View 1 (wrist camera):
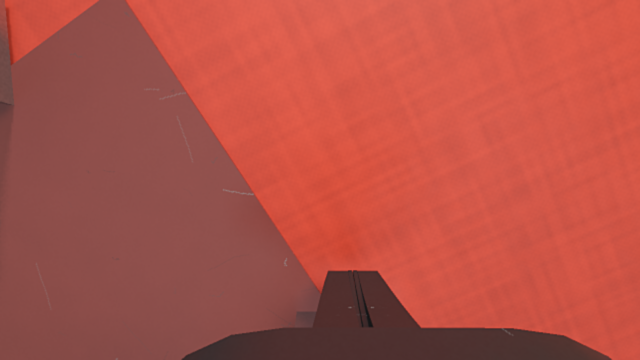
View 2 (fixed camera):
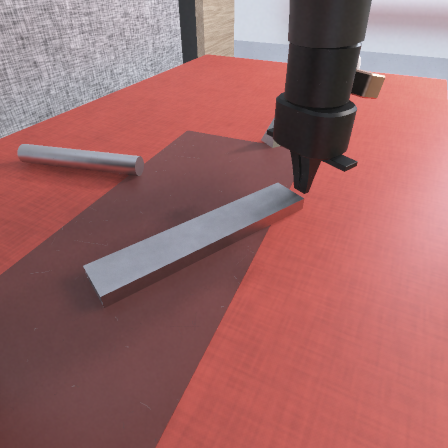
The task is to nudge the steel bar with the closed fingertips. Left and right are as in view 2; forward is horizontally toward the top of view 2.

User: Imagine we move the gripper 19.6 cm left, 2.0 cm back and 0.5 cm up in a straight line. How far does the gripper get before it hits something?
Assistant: About 1.8 cm
